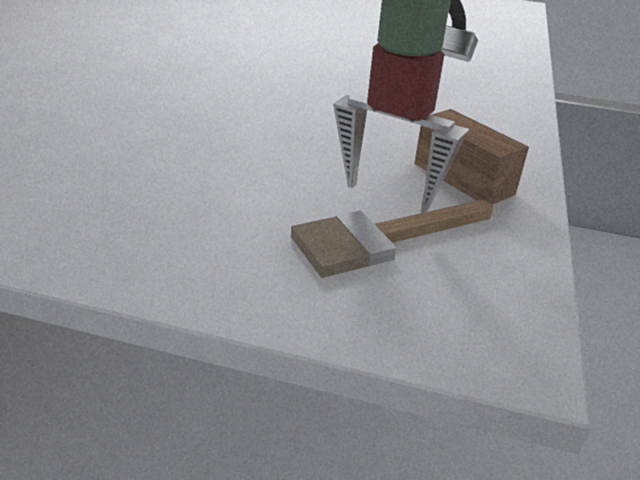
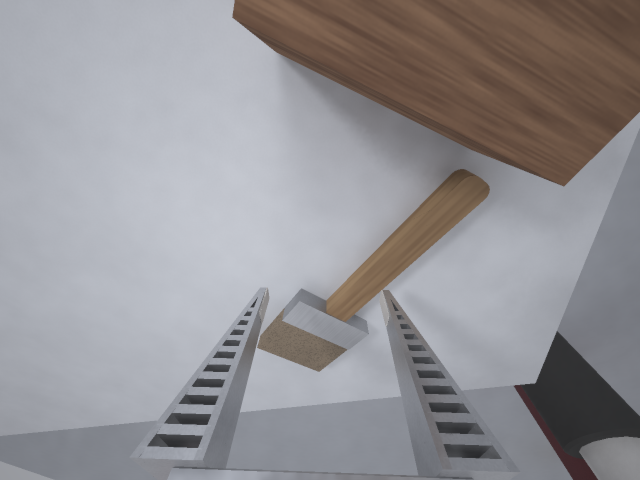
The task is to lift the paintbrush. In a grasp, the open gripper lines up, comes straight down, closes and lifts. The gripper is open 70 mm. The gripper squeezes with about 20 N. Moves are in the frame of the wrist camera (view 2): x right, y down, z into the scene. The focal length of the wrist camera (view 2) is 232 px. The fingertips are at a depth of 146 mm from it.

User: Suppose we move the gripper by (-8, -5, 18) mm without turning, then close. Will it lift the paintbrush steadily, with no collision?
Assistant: No

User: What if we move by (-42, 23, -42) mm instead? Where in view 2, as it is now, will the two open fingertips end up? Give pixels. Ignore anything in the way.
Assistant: (154, 364) and (310, 369)

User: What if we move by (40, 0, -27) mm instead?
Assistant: (334, 304) and (472, 307)
